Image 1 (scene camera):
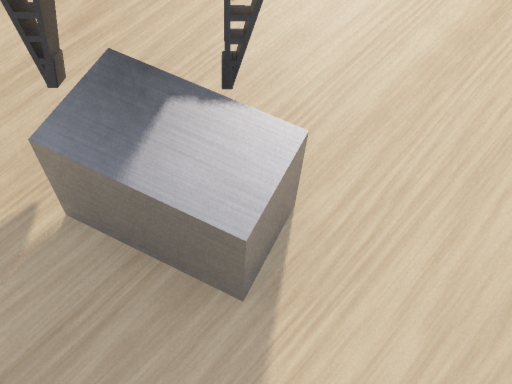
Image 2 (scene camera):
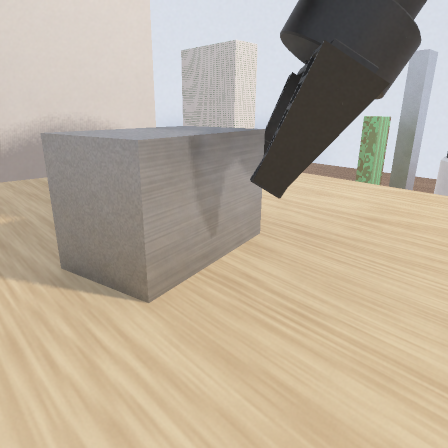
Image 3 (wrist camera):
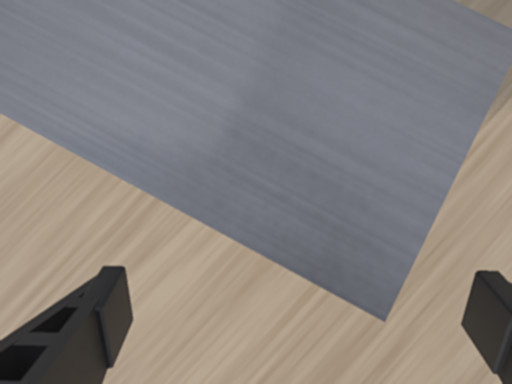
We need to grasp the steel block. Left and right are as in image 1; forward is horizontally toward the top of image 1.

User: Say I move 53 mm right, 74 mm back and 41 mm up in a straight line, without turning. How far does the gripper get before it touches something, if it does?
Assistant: About 28 mm
